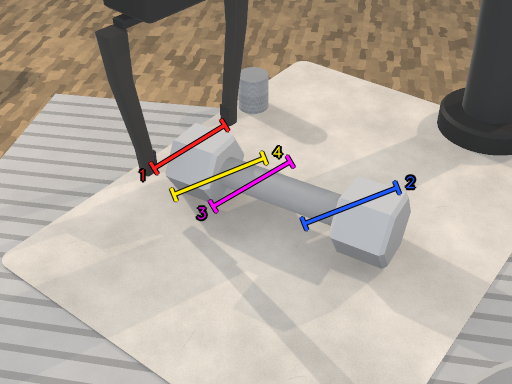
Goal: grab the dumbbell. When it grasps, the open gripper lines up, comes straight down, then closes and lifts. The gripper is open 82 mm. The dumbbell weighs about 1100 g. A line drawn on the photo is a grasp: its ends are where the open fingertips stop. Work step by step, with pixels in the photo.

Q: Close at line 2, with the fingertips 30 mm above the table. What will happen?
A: Open fingertips: (304, 223) and (397, 187)
Way in: clear.
The fingers overlap it by 21 mm from their tips.
They meet a corner or a slope.
That's too steep for friction to hold.
Answer: It slips out of the fingers as they lift.
